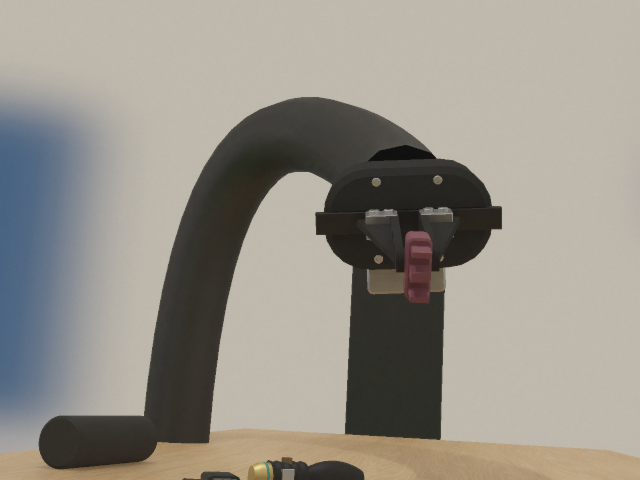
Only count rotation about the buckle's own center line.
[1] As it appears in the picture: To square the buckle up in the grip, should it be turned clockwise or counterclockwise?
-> counterclockwise
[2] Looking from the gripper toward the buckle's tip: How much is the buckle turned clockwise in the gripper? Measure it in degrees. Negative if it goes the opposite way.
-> -4
